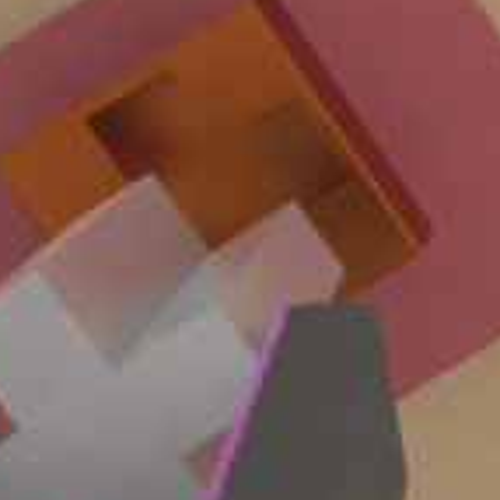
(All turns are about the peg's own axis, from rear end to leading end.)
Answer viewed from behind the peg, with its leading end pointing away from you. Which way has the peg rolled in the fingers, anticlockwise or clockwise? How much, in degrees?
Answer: 31° anticlockwise
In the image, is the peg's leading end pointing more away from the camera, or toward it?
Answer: away
